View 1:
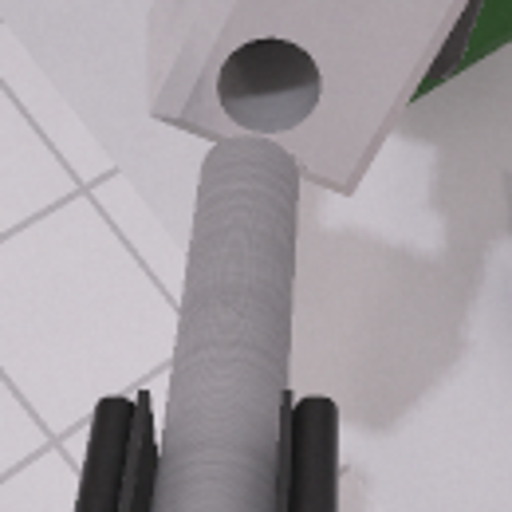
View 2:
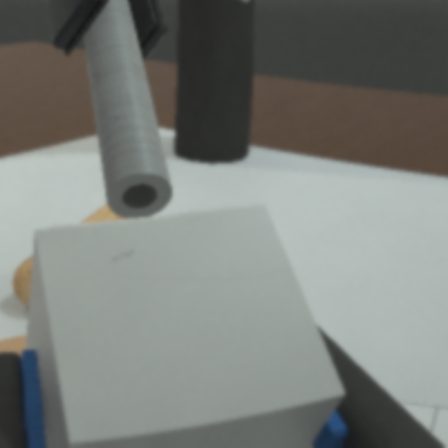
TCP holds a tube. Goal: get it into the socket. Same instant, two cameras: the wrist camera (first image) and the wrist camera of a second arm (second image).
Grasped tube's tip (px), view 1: (249, 179)
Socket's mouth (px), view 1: (269, 86)
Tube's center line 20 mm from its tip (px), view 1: (236, 307)
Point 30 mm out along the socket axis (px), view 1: (291, 251)
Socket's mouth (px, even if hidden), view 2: (147, 311)
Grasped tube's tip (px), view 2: (139, 196)
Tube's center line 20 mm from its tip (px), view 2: (123, 107)
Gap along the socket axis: 19.6 mm
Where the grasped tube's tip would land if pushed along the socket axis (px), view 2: (172, 309)
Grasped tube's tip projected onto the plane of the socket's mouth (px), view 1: (238, 77)
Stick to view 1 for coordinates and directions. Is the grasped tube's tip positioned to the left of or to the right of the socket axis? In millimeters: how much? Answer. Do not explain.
3.0 mm left
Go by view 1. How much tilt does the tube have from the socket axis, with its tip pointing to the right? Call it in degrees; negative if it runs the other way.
6
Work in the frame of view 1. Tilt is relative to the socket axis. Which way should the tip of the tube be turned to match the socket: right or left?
Left
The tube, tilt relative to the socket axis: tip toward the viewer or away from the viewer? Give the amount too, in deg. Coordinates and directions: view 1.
0 degrees
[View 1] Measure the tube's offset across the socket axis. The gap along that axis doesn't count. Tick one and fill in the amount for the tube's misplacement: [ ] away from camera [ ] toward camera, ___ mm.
Toward camera, 1.4 mm
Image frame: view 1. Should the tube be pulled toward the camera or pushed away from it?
pushed
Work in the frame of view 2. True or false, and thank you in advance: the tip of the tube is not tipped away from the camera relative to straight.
True
